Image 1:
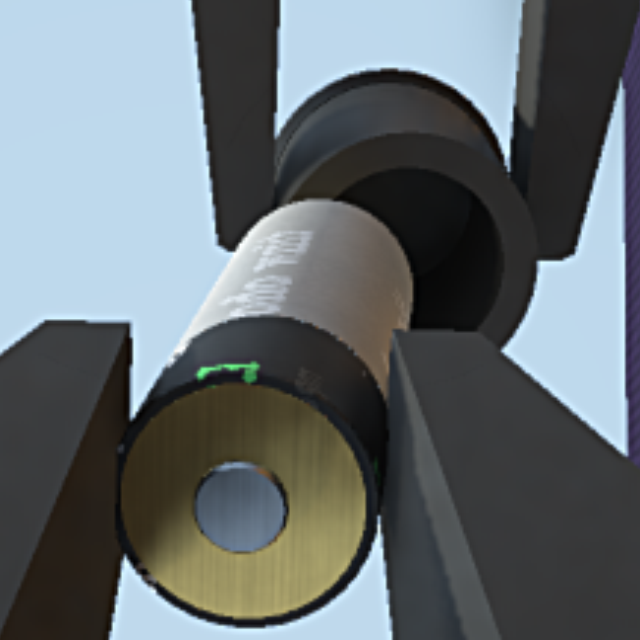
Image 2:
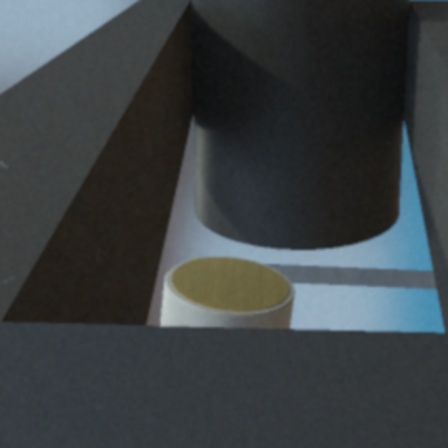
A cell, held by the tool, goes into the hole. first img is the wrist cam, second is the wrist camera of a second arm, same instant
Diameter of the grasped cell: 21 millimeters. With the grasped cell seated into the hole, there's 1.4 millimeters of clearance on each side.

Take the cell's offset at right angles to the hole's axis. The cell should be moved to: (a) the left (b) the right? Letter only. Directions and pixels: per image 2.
b
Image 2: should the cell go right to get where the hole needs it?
yes
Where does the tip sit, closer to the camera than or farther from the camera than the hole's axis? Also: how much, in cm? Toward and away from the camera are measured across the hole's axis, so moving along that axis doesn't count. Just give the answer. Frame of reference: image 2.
0.03 cm farther
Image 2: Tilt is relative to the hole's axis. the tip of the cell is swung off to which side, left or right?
right
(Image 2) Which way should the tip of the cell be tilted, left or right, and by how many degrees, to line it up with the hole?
Left, 6 degrees
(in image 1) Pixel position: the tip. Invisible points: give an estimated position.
[319, 292]
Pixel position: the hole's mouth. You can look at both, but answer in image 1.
[404, 267]
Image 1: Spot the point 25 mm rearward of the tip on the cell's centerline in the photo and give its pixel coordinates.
[298, 349]
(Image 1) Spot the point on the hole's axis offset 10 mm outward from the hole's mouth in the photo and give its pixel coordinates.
[410, 288]
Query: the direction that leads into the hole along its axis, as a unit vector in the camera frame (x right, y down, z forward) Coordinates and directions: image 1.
[0.04, -0.39, 0.92]
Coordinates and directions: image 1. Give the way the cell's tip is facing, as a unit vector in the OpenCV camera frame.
[0.15, -0.36, 0.92]
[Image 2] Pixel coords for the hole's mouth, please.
[296, 207]
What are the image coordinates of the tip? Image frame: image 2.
[230, 282]
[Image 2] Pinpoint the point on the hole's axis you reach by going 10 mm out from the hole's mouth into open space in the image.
[295, 265]
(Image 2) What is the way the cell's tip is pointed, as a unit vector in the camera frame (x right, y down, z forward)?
[0.11, -0.96, -0.26]
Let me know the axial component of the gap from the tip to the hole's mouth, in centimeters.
1.31
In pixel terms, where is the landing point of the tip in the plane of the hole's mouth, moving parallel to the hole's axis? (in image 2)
[230, 206]
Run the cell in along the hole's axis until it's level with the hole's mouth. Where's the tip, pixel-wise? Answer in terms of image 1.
[317, 264]
